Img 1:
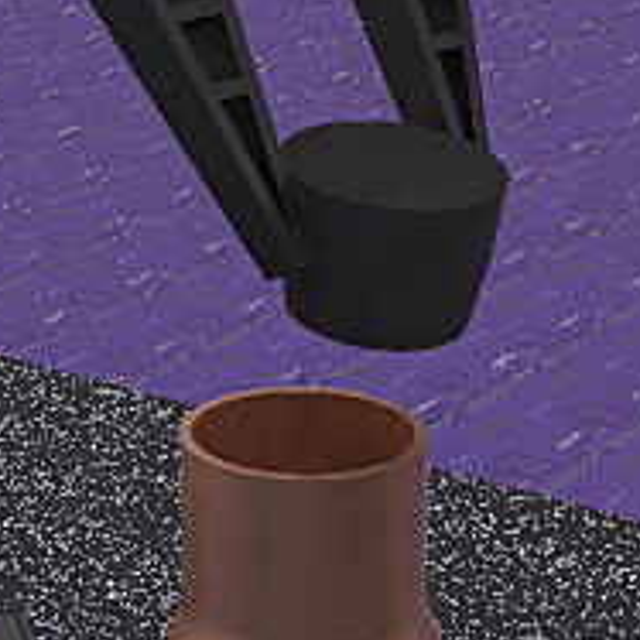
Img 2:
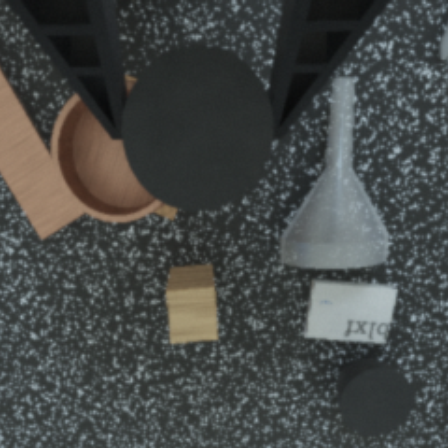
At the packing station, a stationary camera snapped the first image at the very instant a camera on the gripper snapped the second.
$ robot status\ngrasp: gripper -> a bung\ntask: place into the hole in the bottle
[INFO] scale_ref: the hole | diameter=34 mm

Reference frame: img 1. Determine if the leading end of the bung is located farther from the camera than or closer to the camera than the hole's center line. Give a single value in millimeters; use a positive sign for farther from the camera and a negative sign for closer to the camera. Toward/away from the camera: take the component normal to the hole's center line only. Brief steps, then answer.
Leading end at x=375, y=310, hole at x=302, y=431
Gap along the axis ≈ 12.0 mm
Pushed straight in, it lands at x=375, y=380
Its miss has a component of 52.0 px farther from the camera
Scale that way ≈ 2.34 px/mm
Offset = 52.0 / 2.34 = 22.2 mm
Answer: 22.2
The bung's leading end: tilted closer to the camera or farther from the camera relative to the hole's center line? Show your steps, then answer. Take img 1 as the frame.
If it were straight, the bung would be seen about 71° from end-on
It's seen about 65° from end-on
Its back end leans 71 - 65 = 6° closer to the camera, so its leading end points farther from the camera
Answer: Farther
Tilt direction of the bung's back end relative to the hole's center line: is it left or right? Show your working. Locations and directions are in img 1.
Leading end at x=375, y=310
20 mm back along its center line: x=389, y=195
If it were straight, that would be at x=375, y=190
The difference has a component of 13.8 px right
At about 6.48 px/mm, that's 13.8 / 6.48 = 2.1 mm
Its back end leans asin(2.1 / 20) = 6° that way, so its leading end points left
Answer: Right
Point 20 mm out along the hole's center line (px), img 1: x=301, y=308
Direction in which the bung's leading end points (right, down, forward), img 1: [-0.03, 0.93, 0.36]
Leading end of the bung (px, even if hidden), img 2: x=196, y=117
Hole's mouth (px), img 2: x=115, y=154
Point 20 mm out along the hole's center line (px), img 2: x=107, y=156
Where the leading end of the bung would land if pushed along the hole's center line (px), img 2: x=196, y=118
